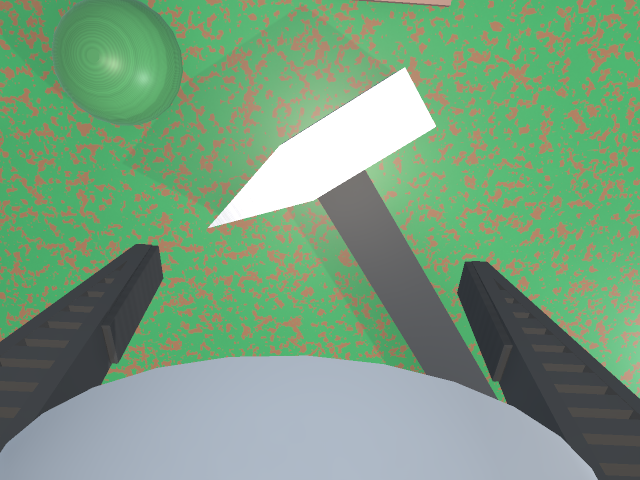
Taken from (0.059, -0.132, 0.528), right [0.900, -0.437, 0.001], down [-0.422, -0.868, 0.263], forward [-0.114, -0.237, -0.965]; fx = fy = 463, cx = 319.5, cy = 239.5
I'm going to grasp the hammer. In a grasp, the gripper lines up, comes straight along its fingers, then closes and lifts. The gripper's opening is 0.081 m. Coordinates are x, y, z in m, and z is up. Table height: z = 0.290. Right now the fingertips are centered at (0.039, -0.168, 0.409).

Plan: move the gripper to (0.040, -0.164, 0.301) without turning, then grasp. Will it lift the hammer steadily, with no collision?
No.
